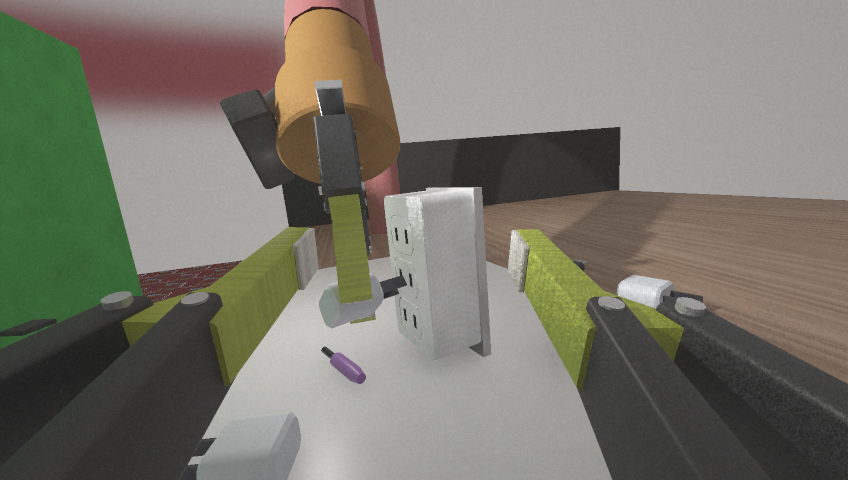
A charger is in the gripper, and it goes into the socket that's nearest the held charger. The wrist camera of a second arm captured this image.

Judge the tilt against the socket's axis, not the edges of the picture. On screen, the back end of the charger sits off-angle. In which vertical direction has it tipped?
Down
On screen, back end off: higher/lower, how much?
Lower, 3°
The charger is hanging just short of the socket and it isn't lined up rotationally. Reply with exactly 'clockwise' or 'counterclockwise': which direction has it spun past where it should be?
counterclockwise
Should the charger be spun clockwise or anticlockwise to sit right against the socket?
clockwise
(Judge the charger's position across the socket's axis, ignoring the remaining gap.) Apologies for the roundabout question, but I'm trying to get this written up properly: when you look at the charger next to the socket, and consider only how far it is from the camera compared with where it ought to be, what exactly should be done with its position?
Move it closer to the camera
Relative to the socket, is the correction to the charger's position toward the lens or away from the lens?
Toward the lens
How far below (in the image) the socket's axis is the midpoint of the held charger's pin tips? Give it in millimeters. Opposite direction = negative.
3
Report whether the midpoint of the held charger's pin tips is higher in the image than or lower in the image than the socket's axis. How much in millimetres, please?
Lower, 3 mm
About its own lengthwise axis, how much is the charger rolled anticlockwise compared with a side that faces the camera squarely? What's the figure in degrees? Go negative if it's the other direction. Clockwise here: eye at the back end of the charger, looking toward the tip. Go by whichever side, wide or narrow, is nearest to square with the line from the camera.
16
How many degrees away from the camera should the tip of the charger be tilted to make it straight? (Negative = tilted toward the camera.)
-6°
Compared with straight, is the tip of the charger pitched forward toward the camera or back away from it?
The tip is pitched back away from the camera.
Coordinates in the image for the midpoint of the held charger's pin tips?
x=400, y=284
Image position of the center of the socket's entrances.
x=405, y=277
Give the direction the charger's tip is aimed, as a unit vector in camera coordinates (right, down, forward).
[0.81, -0.19, 0.55]
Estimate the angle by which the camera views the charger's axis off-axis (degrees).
62 degrees
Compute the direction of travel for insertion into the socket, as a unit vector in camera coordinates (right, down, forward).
[0.87, -0.17, 0.47]
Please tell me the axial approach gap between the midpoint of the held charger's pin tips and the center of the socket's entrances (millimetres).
2 mm
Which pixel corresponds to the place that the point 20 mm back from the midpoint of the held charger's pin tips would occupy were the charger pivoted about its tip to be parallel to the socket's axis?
x=368, y=293
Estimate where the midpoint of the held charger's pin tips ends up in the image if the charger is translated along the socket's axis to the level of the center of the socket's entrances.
x=404, y=283
